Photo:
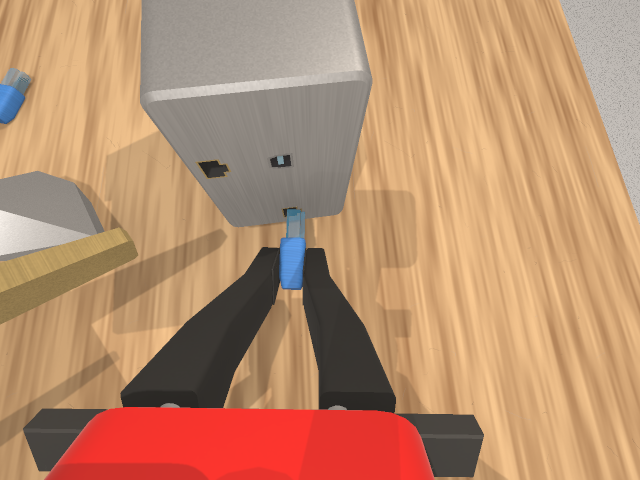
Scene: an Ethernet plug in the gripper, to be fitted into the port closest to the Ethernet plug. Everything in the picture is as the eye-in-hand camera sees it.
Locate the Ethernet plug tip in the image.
(294, 212)
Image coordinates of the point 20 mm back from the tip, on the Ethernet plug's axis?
(293, 250)
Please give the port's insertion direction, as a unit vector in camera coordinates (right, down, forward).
[-0.14, -0.95, 0.28]
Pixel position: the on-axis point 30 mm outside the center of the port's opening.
(297, 266)
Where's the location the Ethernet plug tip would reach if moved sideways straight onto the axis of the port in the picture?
(290, 215)
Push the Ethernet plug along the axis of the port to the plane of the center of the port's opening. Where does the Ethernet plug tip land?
(294, 209)
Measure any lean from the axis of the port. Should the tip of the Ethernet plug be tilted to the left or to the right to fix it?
The tip should be tilted to the left.
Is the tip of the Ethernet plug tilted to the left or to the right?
The tip is tilted to the right.
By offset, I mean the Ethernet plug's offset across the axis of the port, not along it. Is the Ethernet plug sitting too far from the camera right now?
No
